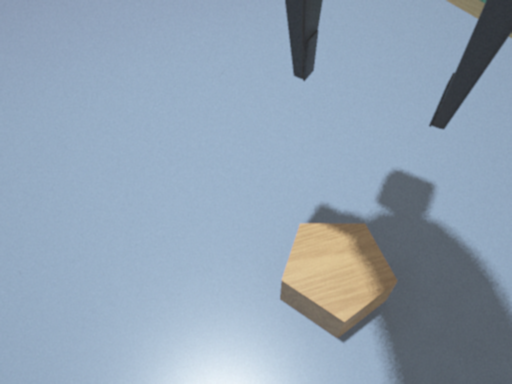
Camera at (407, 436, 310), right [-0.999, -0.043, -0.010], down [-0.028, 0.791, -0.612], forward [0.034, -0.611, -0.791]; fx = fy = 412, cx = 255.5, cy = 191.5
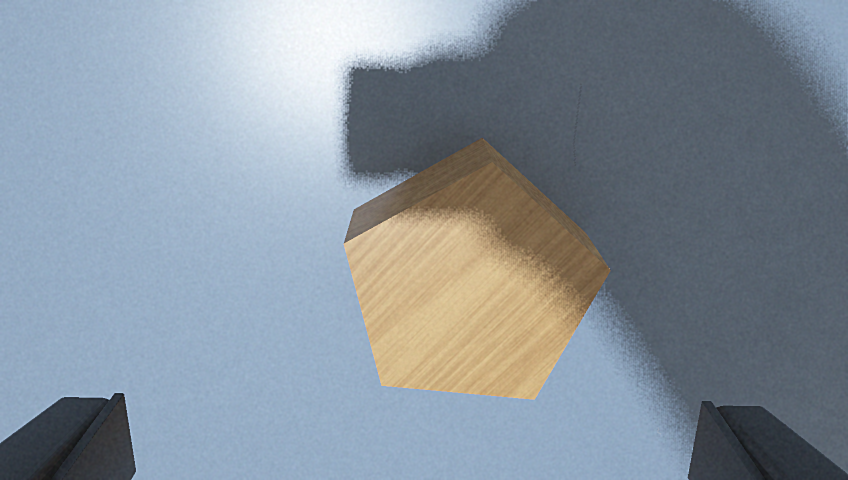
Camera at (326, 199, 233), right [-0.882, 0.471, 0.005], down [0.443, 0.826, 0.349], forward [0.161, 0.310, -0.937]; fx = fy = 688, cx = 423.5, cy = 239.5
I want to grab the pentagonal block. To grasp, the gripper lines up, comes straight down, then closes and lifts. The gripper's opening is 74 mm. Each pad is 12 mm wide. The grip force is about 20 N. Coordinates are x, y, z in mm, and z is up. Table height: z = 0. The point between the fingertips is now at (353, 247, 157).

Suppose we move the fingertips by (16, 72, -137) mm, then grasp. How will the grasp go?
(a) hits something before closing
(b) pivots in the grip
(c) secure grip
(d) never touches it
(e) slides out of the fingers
c

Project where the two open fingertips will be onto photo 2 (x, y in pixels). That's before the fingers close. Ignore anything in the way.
(370, 364) and (579, 367)

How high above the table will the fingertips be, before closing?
21 mm

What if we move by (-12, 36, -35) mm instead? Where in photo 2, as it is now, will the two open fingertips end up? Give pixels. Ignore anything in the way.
(365, 437) and (749, 442)
